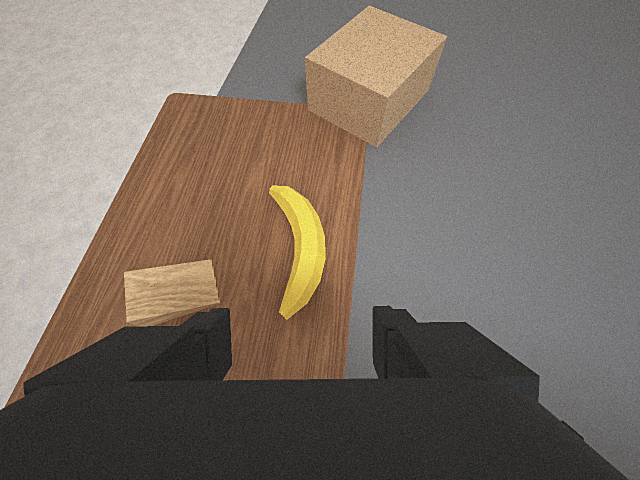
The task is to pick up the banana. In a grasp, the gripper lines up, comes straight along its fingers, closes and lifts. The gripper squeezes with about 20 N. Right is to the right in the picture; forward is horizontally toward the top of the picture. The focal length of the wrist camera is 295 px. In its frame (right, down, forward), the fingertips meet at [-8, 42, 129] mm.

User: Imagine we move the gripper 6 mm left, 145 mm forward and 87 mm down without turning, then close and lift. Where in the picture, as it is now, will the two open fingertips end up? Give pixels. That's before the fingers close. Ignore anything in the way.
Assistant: [273, 185] and [340, 183]

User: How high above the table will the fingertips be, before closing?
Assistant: 45 mm

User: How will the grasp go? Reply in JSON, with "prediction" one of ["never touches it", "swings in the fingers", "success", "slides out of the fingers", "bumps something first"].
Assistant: {"prediction": "never touches it"}

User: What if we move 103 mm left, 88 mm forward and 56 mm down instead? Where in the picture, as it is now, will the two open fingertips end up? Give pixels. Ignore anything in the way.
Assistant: [130, 225] and [213, 223]

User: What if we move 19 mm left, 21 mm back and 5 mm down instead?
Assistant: [183, 389] and [329, 387]

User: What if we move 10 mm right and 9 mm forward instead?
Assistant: [255, 315] and [392, 313]

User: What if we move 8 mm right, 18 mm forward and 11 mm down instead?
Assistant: [258, 303] and [382, 301]
